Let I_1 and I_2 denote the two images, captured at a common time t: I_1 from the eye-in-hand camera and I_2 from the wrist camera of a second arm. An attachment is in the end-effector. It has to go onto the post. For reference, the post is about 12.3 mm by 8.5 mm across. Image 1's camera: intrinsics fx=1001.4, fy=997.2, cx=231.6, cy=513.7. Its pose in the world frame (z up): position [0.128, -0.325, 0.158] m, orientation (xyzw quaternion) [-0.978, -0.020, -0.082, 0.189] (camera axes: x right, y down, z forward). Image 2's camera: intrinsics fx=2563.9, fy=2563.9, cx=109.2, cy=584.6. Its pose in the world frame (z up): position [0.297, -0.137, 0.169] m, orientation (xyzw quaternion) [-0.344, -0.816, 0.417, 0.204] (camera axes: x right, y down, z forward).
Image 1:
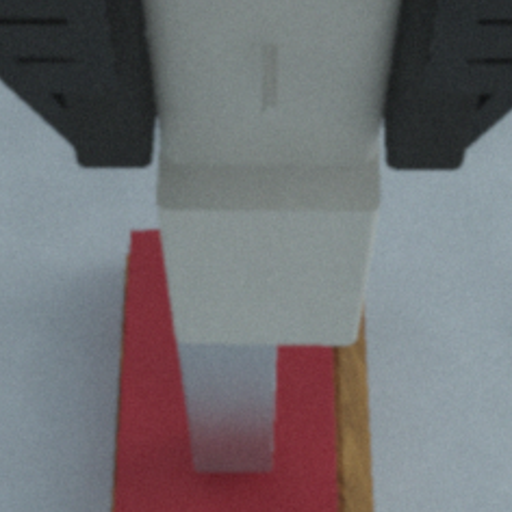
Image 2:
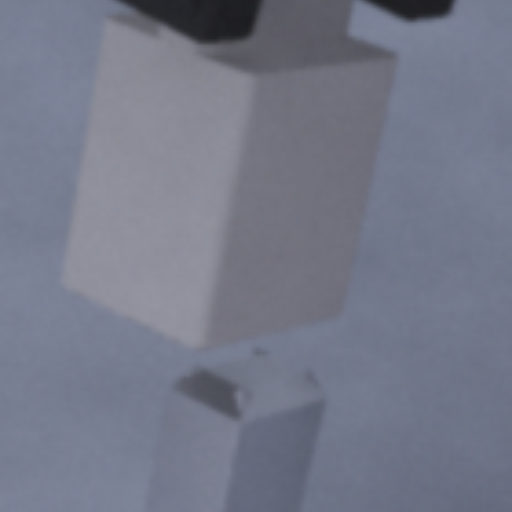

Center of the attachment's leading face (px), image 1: (266, 283)
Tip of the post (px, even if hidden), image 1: (225, 289)
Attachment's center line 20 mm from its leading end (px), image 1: (268, 160)
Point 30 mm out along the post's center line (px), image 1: (216, 99)
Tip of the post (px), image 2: (253, 370)
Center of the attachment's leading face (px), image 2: (202, 301)
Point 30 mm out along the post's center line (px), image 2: (326, 32)
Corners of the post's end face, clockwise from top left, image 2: (183, 366), (260, 345), (321, 375), (245, 396)
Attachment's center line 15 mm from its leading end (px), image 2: (235, 131)
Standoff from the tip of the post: 6.0 mm
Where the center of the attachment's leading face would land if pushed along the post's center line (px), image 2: (189, 365)
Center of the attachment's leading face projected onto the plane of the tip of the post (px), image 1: (266, 313)
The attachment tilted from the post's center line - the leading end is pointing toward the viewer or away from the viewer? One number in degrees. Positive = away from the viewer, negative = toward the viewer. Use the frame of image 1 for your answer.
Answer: +1
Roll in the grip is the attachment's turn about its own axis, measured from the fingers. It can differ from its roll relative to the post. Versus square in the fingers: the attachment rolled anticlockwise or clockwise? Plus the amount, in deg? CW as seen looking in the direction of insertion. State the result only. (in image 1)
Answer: 0 degrees
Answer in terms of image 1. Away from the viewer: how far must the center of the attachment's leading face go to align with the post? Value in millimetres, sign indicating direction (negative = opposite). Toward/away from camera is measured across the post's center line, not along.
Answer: +3.4
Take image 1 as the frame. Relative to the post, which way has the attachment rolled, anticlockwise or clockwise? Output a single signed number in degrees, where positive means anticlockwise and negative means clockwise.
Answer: -1
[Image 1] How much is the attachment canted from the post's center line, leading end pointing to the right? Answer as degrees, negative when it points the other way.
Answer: 0
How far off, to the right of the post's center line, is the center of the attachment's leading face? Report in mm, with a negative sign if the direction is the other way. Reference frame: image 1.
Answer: +4.7
